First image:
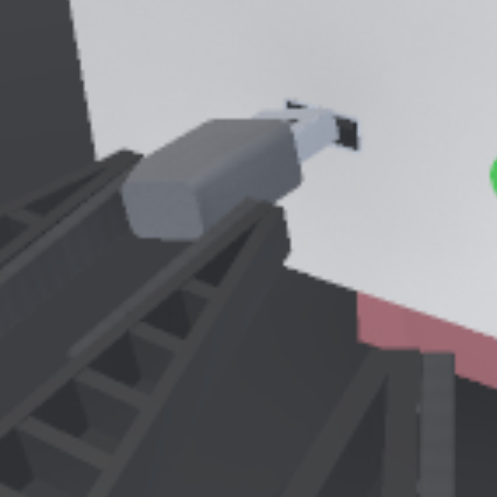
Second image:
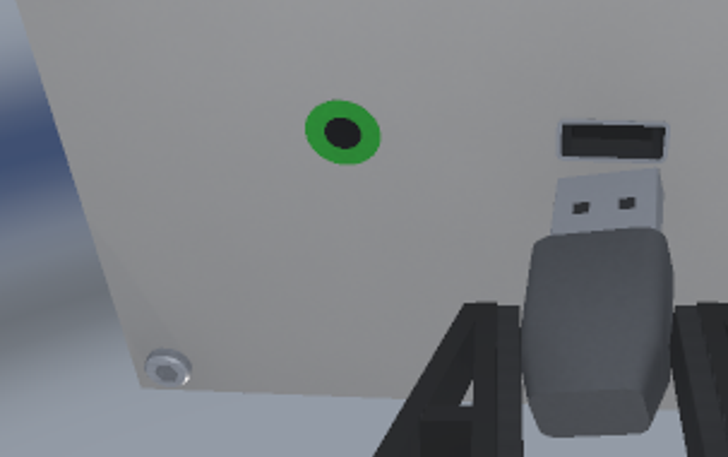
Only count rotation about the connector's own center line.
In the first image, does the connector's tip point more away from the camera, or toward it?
Away
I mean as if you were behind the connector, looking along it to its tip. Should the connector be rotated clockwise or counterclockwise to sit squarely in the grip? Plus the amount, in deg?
Clockwise, 15°
